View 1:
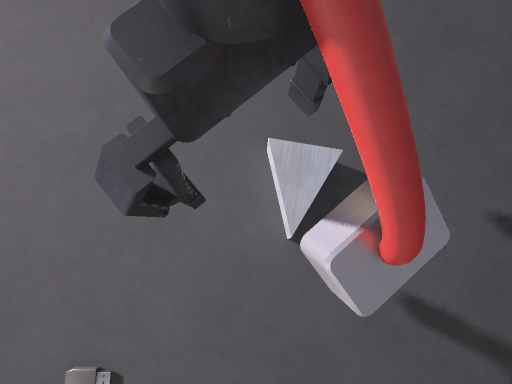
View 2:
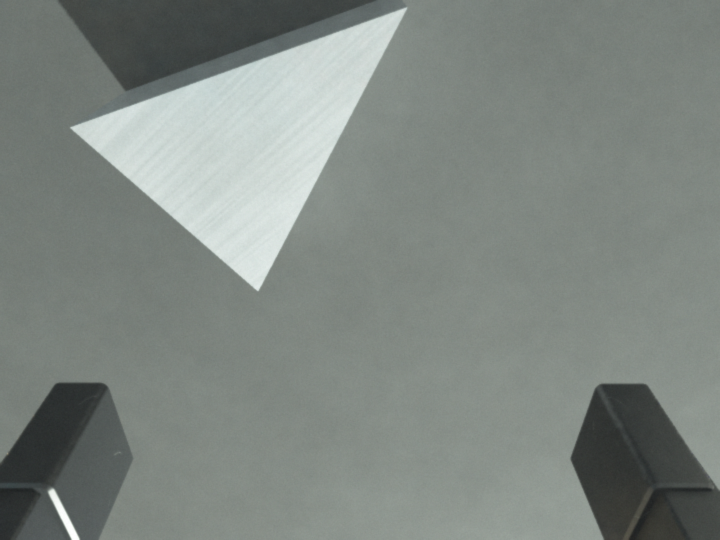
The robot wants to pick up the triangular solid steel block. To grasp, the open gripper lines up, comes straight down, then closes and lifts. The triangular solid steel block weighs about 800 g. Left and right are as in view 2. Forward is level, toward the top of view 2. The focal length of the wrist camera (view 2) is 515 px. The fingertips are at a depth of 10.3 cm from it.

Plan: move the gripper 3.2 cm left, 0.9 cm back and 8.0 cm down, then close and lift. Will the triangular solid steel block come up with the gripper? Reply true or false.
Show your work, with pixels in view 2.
Open fingertips: (125, 256) and (395, 257)
Their height above the table: 1.8 cm
Way in: clear.
The fingers overlap it by 2.0 cm from their tips.
They meet a corner or a slope.
That's too steep for friction to hold.
Answer: false
